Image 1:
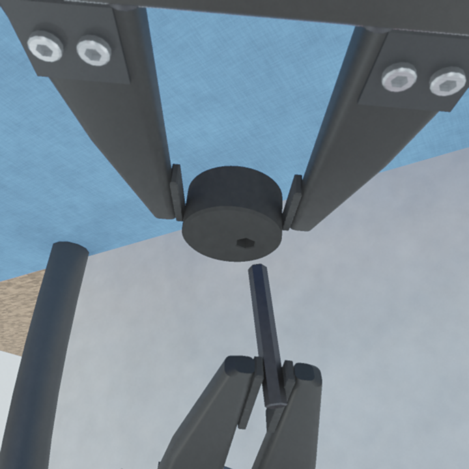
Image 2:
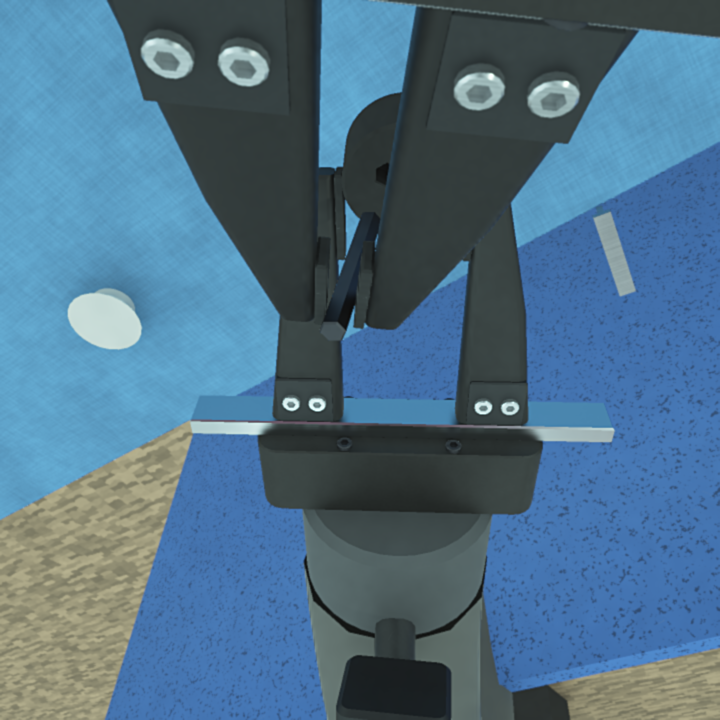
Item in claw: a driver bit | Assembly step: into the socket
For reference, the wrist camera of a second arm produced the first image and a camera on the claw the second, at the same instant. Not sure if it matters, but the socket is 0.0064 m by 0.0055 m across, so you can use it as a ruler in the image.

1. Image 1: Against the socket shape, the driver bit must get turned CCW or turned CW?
CCW
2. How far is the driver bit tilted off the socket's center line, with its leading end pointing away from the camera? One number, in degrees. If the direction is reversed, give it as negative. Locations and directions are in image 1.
-1
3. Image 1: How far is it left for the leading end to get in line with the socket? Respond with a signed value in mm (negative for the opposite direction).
3.9
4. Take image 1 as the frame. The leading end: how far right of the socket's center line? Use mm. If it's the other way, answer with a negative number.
3.9
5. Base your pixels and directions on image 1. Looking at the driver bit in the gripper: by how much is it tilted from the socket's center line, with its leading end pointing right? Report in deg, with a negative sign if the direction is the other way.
-9
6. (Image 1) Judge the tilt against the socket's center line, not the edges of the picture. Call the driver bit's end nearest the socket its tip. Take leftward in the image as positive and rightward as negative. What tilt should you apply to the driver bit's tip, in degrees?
-9°
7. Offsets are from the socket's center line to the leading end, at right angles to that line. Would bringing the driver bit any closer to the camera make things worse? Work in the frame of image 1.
Yes
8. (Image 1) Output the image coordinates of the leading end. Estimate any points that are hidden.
(257, 267)
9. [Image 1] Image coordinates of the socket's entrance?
(245, 243)
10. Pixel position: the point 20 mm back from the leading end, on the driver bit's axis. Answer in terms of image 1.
(266, 333)
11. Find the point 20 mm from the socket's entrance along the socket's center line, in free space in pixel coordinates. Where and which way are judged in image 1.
(241, 302)
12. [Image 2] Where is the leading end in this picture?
(370, 220)
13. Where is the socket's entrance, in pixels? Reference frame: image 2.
(387, 175)
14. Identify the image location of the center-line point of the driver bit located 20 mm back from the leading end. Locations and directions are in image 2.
(352, 273)
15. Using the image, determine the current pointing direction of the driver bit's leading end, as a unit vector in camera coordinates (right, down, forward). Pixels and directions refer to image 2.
[0.21, -0.70, 0.68]
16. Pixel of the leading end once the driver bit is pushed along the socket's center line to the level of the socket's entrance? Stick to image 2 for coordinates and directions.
(372, 194)
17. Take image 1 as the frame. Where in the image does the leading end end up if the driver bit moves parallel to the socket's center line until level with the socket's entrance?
(258, 235)
